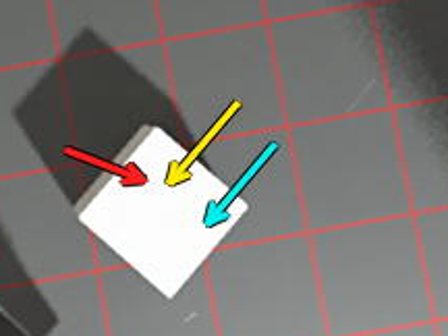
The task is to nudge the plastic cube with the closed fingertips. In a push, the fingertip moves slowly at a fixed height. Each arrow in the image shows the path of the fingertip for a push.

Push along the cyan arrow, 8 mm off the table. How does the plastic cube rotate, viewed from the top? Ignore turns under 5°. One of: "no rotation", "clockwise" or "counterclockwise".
clockwise
